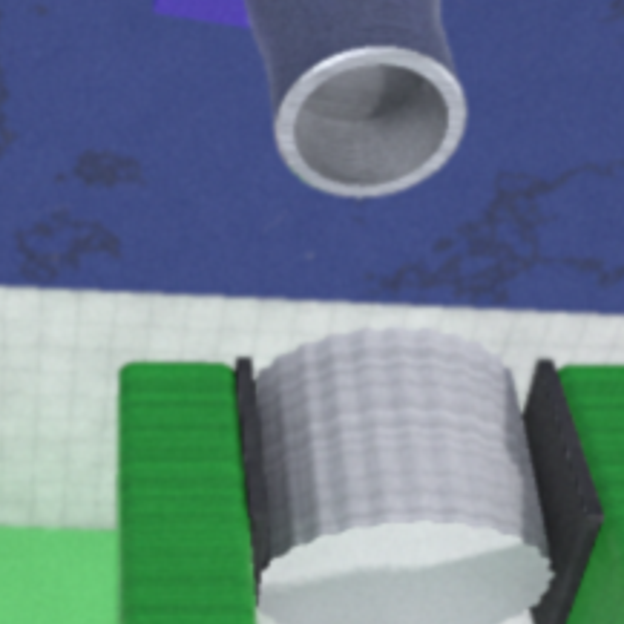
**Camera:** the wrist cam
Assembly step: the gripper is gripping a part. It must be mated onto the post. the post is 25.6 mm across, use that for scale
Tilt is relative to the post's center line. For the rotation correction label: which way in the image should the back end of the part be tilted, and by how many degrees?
Right, 3°
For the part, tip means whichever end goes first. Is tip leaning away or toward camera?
toward
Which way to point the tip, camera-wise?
Away from the camera.
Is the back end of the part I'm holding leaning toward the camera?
No.
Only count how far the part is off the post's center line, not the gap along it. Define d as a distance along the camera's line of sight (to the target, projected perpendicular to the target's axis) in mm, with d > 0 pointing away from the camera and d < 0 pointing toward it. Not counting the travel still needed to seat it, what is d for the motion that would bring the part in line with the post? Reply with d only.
-1
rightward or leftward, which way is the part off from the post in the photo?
leftward
